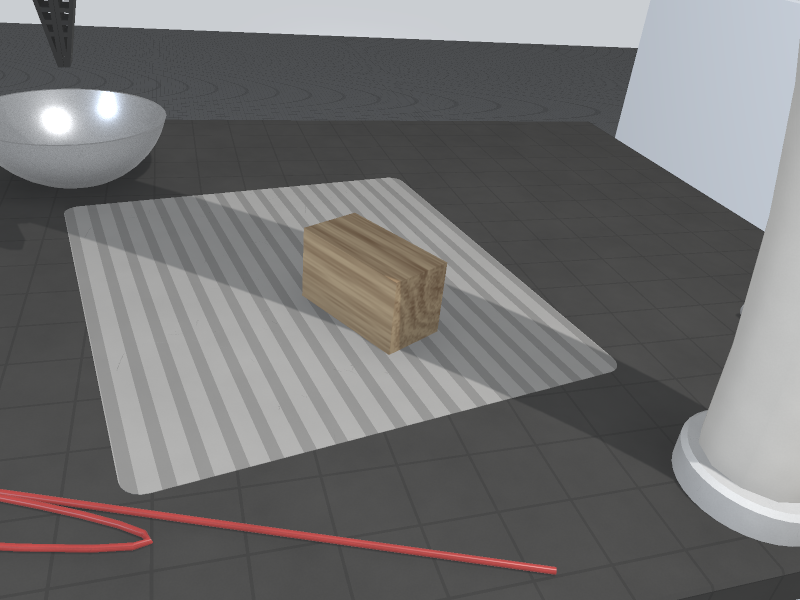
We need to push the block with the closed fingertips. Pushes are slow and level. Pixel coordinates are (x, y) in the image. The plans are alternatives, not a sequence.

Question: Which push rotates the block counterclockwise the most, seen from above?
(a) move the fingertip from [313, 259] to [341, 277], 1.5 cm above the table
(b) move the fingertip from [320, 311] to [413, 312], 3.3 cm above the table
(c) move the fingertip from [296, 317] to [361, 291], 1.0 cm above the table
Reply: (b)
